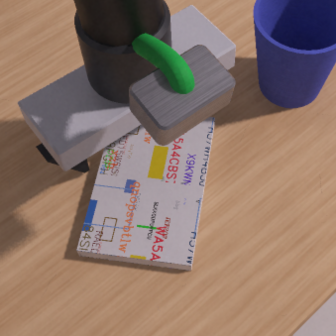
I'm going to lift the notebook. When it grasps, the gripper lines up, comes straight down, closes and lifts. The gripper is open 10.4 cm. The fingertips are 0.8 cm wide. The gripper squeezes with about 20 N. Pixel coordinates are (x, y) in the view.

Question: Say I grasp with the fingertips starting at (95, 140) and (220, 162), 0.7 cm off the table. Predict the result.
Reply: It's held firmly, and lifts cleanly.
